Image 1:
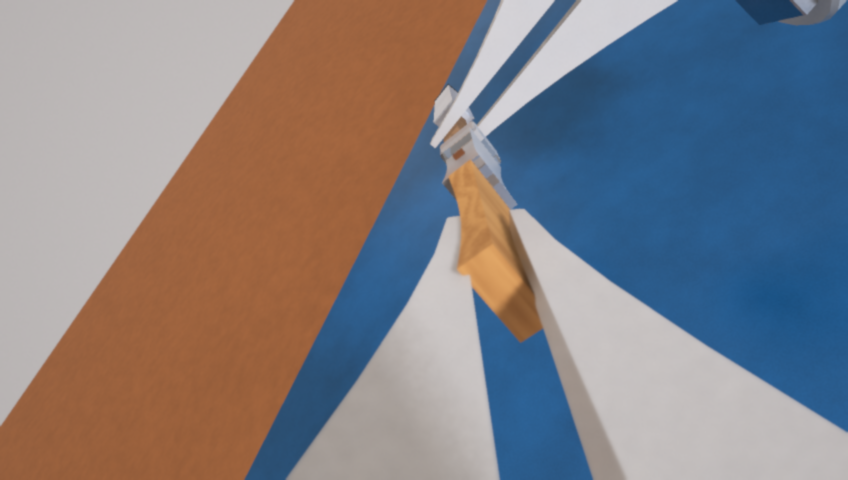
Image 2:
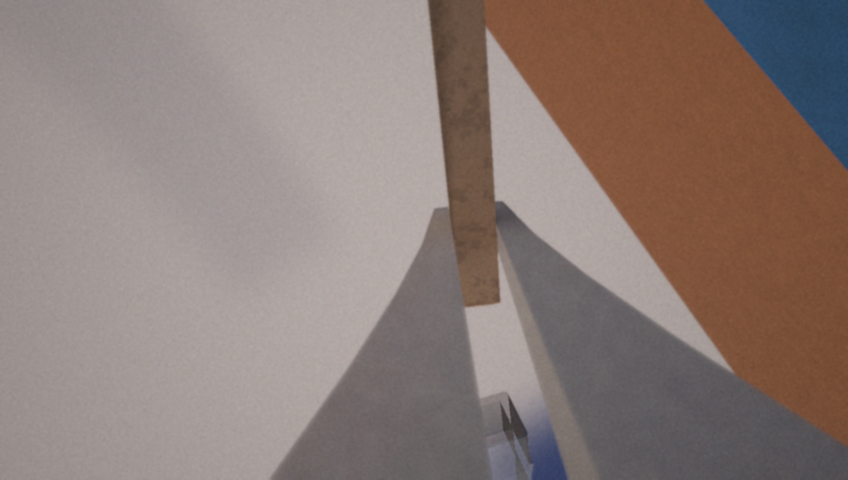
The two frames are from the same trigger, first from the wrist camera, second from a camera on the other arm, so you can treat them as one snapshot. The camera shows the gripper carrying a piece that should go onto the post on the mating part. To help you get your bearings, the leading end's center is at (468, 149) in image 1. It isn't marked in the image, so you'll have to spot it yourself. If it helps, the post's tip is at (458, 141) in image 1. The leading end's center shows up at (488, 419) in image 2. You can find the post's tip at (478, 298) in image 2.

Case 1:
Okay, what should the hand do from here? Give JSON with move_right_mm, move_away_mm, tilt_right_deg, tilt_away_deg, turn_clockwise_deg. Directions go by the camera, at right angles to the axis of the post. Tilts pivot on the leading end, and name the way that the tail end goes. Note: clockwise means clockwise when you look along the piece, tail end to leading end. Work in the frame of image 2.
{"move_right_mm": -0.2, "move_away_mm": 2.8, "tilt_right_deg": -2, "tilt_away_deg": -2, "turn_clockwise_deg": -12}
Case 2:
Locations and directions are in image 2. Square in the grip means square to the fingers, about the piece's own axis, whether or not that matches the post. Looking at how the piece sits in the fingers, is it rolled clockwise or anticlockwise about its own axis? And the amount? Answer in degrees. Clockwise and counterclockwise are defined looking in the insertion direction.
Anticlockwise, 31 degrees
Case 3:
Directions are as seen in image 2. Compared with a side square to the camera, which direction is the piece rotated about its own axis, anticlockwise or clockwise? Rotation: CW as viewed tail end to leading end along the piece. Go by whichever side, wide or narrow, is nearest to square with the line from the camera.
Clockwise
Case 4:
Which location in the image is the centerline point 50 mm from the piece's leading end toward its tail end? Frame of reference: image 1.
(483, 207)
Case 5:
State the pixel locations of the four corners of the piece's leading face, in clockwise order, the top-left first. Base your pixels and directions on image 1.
(438, 146), (472, 119), (497, 152), (464, 178)
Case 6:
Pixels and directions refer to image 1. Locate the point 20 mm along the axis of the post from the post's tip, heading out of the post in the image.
(460, 152)
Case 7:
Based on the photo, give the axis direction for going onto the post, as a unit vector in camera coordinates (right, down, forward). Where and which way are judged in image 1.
[0.03, -0.33, 0.94]
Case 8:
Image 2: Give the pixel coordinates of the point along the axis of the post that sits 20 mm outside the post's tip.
(484, 382)
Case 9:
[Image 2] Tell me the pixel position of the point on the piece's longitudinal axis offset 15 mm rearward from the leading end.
(495, 467)
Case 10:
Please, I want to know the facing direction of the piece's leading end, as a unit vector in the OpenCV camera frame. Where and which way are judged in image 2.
[-0.15, -0.84, -0.53]
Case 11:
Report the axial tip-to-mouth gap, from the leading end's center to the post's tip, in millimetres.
27.1 mm
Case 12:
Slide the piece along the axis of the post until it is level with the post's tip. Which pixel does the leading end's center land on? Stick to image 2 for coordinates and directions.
(480, 308)
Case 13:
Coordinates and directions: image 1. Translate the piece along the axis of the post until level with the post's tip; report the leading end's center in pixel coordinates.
(464, 134)
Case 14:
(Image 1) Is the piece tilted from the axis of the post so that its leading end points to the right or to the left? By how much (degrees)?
0 degrees
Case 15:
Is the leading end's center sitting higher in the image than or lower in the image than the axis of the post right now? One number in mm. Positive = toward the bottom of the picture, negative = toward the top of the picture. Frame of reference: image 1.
-2.2
